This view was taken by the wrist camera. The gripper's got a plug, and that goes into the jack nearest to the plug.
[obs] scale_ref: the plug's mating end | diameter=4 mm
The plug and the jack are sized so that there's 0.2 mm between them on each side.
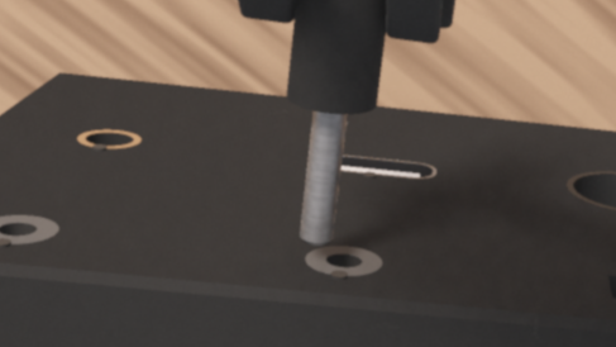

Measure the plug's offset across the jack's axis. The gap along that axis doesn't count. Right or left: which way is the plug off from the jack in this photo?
It's off to the left.
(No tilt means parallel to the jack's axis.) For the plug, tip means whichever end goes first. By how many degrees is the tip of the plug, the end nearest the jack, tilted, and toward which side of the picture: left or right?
2° to the left
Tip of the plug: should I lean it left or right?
Right.
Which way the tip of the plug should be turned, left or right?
It should be turned to the right.
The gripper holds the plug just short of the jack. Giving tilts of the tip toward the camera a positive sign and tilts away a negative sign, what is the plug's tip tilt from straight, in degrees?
-2°
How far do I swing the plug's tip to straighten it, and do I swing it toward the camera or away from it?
2°, toward the camera
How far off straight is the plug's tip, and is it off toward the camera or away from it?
2°, away from the camera
